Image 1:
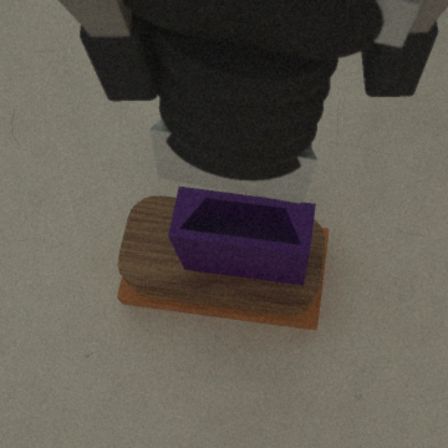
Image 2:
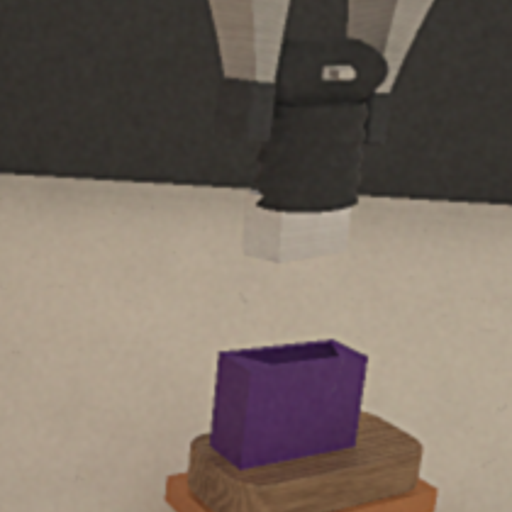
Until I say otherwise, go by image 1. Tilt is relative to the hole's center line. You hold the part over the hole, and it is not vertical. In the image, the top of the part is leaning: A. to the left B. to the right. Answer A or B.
B
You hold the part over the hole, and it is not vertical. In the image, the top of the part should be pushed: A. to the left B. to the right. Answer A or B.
A
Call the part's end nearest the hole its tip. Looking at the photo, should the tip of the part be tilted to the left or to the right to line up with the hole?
To the right.
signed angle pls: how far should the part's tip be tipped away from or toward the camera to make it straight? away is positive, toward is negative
+3°
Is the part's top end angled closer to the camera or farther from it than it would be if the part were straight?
It's angled farther from the camera.
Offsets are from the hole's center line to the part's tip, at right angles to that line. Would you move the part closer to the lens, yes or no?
No
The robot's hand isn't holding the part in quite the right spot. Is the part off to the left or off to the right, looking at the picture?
It's off to the left.
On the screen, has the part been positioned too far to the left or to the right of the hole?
It has been positioned too far to the left.
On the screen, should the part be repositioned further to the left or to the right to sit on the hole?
It should be repositioned further to the right.
